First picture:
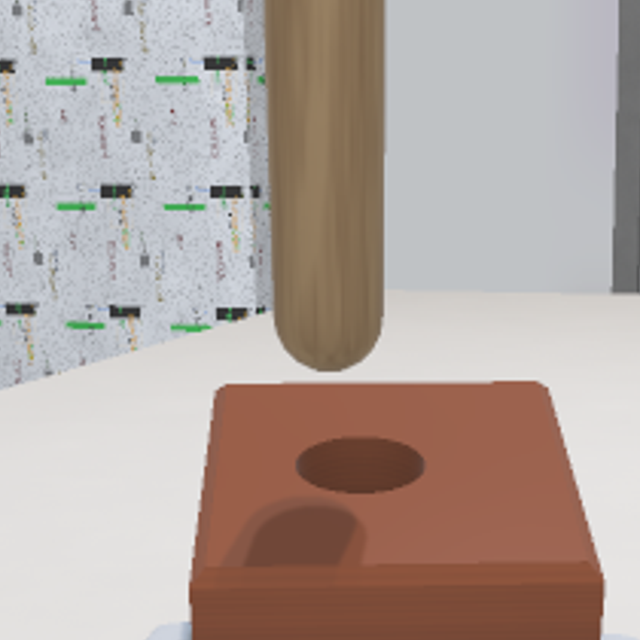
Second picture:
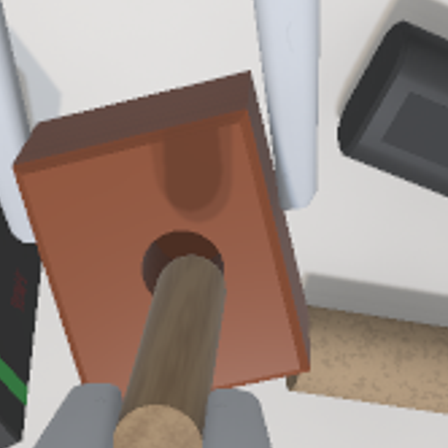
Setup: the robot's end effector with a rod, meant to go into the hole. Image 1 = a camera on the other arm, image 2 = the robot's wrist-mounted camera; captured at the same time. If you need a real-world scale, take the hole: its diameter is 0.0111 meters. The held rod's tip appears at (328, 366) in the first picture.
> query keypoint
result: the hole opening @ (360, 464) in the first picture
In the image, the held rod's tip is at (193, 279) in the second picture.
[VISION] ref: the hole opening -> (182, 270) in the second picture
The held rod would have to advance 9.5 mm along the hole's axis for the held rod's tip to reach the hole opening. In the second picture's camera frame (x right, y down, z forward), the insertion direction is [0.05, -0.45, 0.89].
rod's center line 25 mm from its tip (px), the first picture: (325, 41)
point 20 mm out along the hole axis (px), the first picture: (357, 230)
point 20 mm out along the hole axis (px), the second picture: (172, 327)
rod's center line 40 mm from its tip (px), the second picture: (165, 408)
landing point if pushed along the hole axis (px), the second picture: (197, 254)
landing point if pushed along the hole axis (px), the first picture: (331, 473)
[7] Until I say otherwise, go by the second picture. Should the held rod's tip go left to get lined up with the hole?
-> yes
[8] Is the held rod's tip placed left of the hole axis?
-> no
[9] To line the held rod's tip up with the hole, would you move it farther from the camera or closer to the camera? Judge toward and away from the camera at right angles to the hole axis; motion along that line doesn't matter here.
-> farther
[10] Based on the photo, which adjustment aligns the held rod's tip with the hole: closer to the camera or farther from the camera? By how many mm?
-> farther, 2.5 mm
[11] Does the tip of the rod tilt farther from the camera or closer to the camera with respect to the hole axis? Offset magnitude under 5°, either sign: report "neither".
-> neither
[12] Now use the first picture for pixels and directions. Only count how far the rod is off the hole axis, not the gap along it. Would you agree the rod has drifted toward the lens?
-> Yes
